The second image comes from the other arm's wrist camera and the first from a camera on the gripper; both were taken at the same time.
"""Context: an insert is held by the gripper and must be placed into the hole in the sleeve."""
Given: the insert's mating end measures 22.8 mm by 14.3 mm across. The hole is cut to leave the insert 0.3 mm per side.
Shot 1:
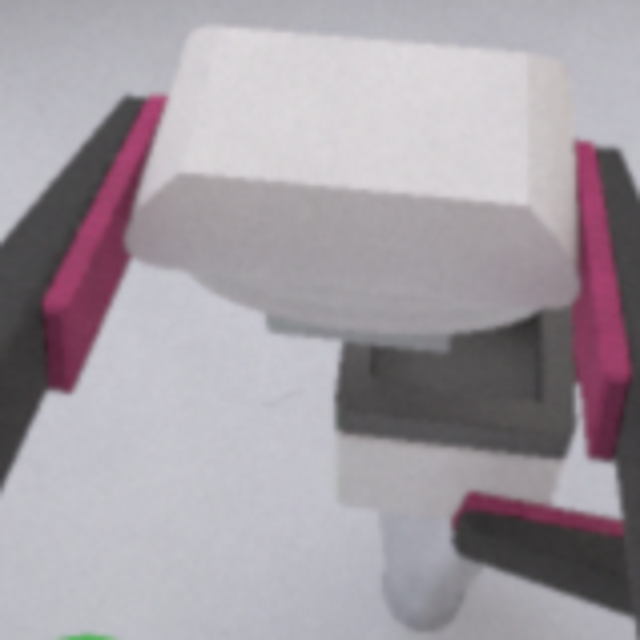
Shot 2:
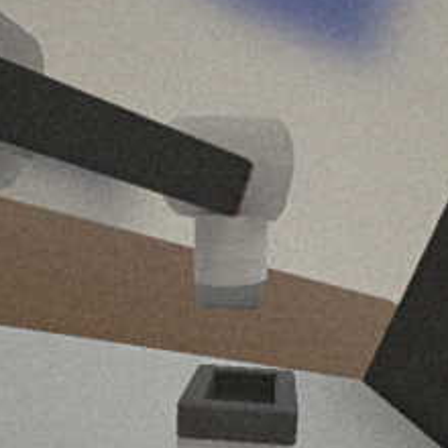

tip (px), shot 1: (363, 292)
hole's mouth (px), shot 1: (458, 337)
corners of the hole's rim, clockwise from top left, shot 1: (382, 280), (540, 298), (541, 398), (371, 378)
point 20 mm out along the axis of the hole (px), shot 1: (469, 259)
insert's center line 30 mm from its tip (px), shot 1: (363, 156)
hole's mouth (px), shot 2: (242, 384)
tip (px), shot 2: (231, 302)
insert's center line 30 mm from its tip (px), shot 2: (233, 172)
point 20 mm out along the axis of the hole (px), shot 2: (247, 296)
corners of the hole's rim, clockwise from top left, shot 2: (215, 369), (275, 373), (275, 403), (202, 398)
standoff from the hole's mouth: 16.6 mm
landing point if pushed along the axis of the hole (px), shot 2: (228, 368)
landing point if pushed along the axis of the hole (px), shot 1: (361, 356)

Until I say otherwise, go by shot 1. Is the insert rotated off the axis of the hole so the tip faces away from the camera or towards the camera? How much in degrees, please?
away, 2°

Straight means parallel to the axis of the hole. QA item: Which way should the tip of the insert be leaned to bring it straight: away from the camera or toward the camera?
The tip should be leaned 2° toward the camera.

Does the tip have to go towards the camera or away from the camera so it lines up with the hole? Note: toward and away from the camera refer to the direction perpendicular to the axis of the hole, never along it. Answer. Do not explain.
away

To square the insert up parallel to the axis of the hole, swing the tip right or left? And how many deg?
left, 1°
